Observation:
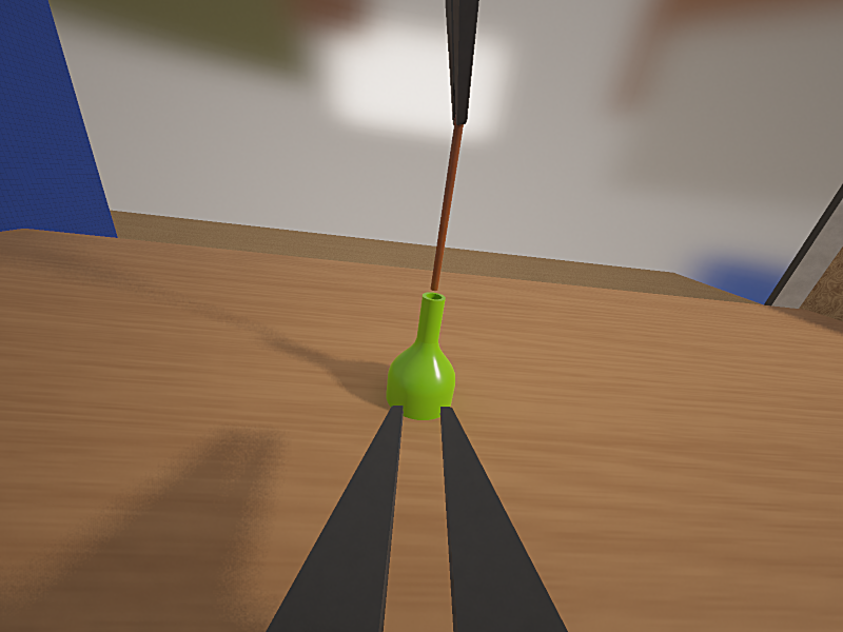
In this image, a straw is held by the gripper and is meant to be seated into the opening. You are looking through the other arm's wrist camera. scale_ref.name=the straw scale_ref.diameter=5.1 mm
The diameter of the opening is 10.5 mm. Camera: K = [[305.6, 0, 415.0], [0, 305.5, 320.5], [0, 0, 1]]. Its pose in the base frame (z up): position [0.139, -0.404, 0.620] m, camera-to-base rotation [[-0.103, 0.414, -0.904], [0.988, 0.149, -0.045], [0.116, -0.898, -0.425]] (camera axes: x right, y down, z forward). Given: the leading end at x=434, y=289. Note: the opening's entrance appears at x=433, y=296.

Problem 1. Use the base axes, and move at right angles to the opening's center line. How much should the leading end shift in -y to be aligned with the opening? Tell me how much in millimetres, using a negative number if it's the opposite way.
-0.6

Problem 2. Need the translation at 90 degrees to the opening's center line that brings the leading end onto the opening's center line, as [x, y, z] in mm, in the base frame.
[10.3, 0.6, 0.0]

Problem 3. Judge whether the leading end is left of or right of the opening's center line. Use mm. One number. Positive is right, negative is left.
-0.6

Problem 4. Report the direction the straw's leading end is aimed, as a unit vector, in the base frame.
[-0.06, 0.00, -1.00]

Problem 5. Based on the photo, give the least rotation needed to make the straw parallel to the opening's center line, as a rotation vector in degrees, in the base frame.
[0, -3, 0]

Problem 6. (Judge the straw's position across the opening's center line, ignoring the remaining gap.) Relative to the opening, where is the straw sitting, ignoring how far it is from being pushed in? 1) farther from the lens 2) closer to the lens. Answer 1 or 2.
1

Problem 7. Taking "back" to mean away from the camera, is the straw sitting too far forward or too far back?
too far back

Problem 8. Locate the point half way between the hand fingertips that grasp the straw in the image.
x=459, y=125

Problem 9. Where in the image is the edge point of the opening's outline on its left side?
x=425, y=295

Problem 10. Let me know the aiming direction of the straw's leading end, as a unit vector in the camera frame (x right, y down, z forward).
[-0.11, 0.87, 0.48]

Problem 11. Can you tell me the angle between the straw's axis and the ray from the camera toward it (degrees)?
68°

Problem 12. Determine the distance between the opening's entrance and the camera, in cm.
19.9 cm

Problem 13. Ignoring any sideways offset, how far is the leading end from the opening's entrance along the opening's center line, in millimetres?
1.2 mm

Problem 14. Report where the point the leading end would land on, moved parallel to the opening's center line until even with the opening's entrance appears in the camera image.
x=433, y=291
